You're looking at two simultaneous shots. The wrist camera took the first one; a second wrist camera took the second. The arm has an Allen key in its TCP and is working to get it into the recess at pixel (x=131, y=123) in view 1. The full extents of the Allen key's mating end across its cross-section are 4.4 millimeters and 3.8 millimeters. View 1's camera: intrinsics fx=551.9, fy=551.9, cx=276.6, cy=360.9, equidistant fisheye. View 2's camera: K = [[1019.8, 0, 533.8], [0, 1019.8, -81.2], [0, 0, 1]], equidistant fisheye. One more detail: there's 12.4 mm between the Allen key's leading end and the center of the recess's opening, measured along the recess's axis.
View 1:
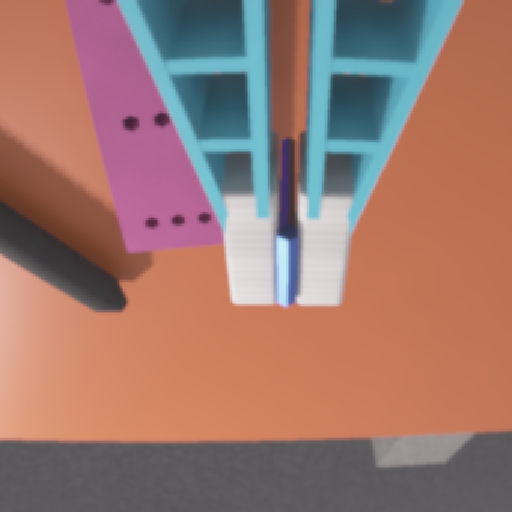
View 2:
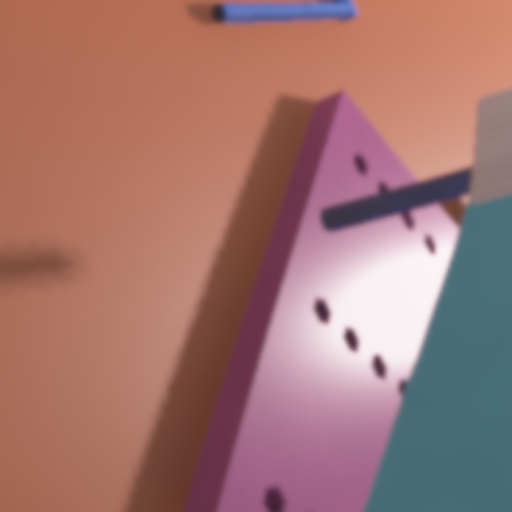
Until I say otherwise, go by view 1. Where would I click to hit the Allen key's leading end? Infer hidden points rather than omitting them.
(288, 142)

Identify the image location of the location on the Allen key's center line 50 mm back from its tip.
(287, 288)

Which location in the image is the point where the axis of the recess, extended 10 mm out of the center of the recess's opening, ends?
(127, 143)

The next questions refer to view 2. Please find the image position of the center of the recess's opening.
(405, 391)

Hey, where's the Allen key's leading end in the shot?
(325, 220)

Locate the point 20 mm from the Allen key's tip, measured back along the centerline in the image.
(434, 190)

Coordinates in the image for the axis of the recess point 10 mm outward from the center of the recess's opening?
(450, 379)

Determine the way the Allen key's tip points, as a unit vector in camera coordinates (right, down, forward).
[-0.93, 0.33, 0.18]

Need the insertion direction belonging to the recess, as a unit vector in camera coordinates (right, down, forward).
[-0.87, 0.41, 0.27]

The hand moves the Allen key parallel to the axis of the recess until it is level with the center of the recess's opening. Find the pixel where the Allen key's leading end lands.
(268, 240)

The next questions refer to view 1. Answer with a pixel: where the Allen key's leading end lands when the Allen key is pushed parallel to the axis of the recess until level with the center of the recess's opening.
(283, 118)

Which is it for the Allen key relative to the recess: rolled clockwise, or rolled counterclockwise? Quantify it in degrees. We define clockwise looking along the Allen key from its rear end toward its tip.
counterclockwise, 1 degree

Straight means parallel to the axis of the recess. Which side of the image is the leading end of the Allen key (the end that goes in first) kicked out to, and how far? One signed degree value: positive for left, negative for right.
-7°

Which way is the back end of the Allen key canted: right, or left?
It's canted left.

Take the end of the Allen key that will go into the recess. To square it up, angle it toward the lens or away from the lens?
Away from the lens

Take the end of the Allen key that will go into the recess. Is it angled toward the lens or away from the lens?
Toward the lens
